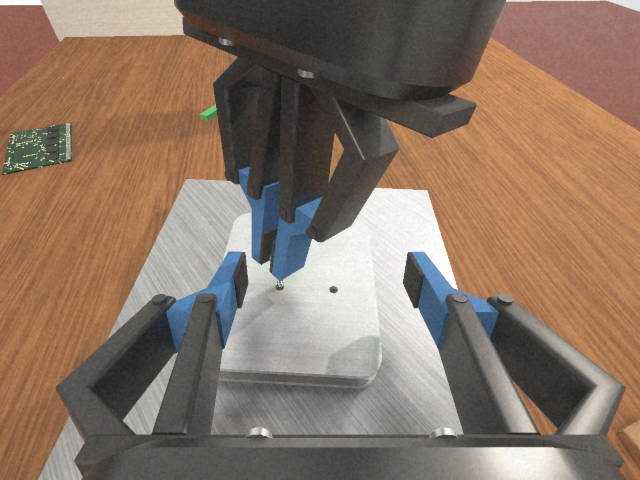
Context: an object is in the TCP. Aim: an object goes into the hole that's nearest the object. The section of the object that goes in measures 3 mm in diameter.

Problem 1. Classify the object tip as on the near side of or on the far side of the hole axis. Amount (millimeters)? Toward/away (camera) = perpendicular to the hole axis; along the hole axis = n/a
0.8 mm to the far side

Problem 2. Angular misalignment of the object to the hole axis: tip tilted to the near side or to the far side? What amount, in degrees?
Hard to tell from this view: probably between 39 degrees to the near side and 21 degrees to the far side. I'd look again from closer, or from another side.

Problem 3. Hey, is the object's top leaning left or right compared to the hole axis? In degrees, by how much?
Unclear from this view: probably between 26 degrees left and 23 degrees right. I'd look again from closer, or from another side.
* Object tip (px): [280, 285]
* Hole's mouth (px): [279, 286]
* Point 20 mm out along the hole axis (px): [277, 261]
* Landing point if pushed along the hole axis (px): [280, 285]
